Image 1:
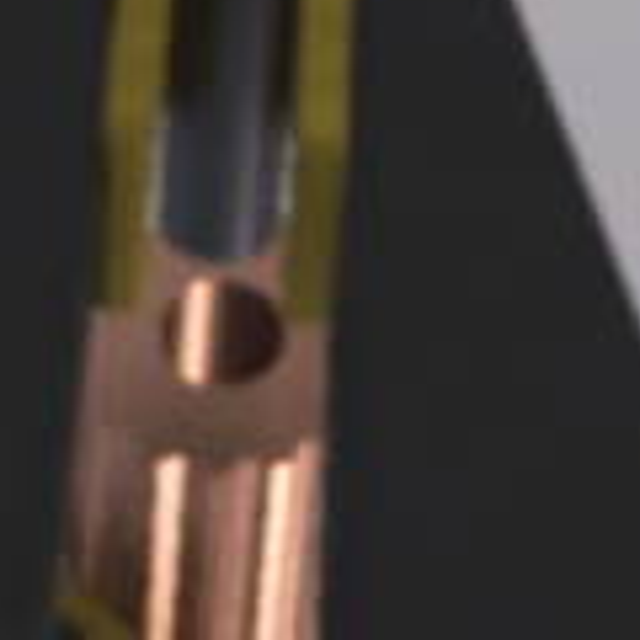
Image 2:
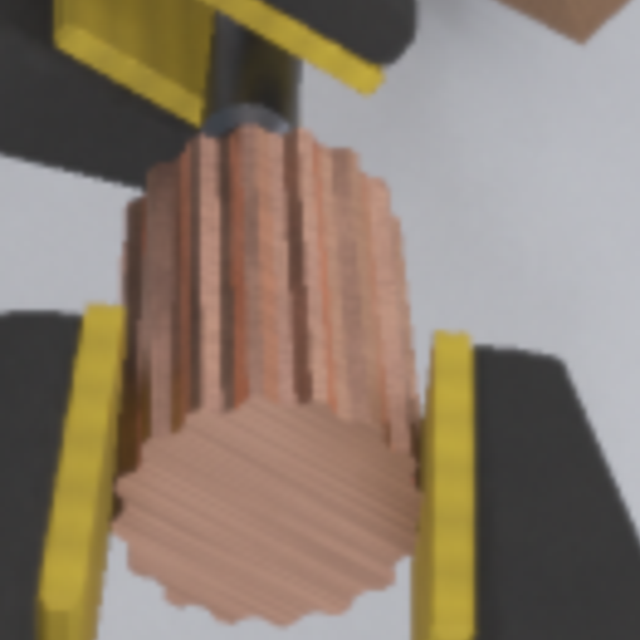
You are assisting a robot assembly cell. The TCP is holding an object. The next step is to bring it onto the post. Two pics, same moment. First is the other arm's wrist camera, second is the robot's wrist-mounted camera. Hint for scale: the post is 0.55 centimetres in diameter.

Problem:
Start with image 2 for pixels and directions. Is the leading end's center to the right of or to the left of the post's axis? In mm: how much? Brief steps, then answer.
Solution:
Leading end at x=261, y=237, post at x=246, y=155
Gap along the axis ≈ 7.2 mm
Pushed straight on, it lands at x=268, y=158
Its miss has a component of 22.2 px to the right
Scale that way ≈ 18.2 px/mm
Offset = 22.2 / 18.2 = 1.2 mm
=> right, 1.2 mm
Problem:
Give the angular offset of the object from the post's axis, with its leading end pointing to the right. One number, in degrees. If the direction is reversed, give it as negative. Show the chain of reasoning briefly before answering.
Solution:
Leading end at x=261, y=237
10 mm back along its center line: x=265, y=368
If it were straight, that would be at x=250, y=359
The difference has a component of 16.1 px to the right
At about 20.39 px/mm, that's 16.1 / 20.39 = 0.8 mm
Its tail end leans asin(0.8 / 10) = 5° that way, so its leading end points to the left
=> -5
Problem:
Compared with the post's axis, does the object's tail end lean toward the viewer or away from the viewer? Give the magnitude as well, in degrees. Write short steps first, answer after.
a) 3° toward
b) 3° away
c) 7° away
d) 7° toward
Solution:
If it were straight, the object would be seen about 37° from end-on
It's seen about 40° from end-on
Its tail end leans 40 - 37 = 3° away from the viewer, so its leading end points toward the viewer
=> b
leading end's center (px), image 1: x=223, y=332
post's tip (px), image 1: x=217, y=230
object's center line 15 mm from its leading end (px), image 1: x=207, y=534
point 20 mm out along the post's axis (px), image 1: x=192, y=545
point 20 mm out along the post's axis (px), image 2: x=222, y=393
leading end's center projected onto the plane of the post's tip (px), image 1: x=232, y=214
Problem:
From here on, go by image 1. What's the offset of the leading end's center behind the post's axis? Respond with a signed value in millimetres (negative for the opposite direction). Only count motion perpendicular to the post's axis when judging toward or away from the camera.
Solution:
1.1
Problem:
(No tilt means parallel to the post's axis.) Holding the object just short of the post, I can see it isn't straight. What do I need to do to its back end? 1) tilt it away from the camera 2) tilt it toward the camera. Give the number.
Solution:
2
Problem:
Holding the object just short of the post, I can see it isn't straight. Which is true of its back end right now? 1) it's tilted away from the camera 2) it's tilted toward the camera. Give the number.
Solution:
1
